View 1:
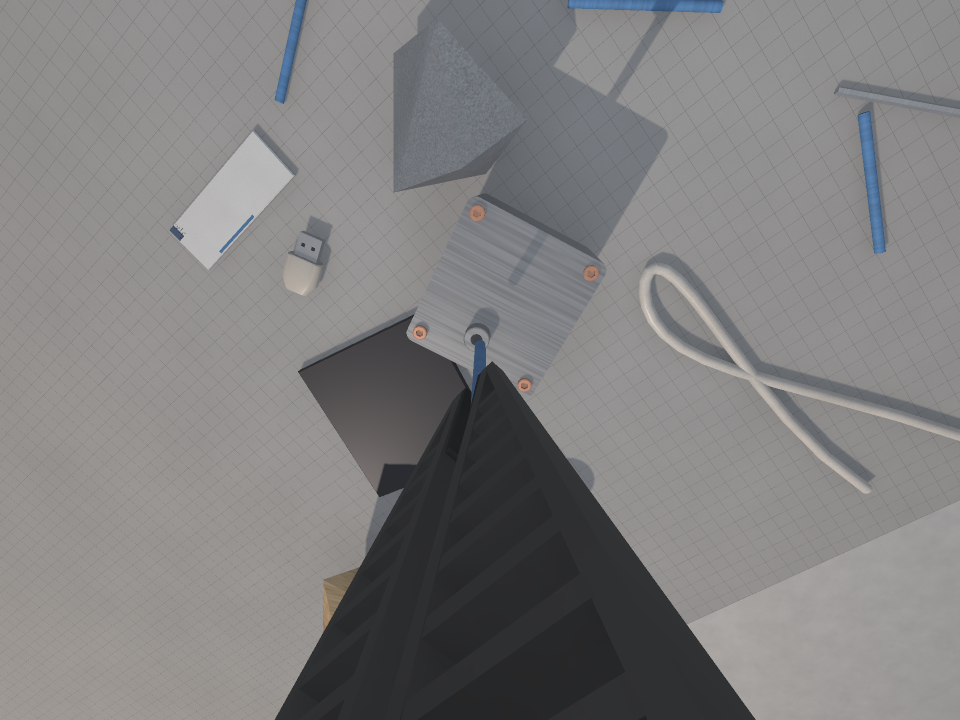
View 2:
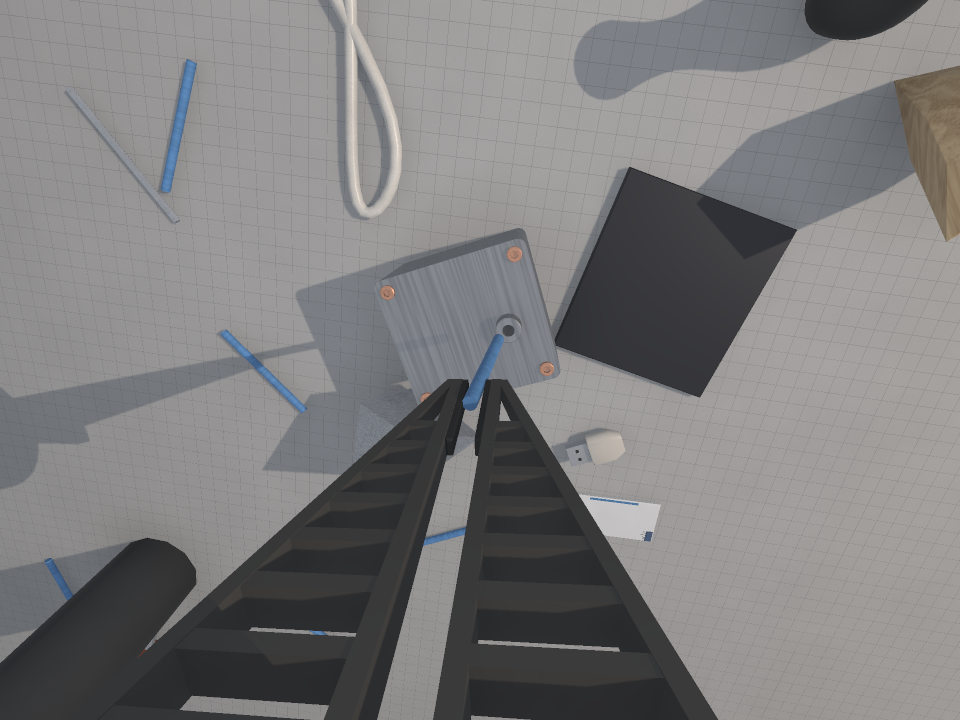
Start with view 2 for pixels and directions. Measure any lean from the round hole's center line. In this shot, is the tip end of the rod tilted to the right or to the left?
It's tilted to the right.

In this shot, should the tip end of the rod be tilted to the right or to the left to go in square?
It should be tilted to the left.

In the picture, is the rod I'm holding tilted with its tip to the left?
No

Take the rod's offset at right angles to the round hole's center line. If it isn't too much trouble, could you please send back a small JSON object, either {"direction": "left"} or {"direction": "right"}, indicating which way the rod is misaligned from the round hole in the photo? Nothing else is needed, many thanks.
{"direction": "left"}
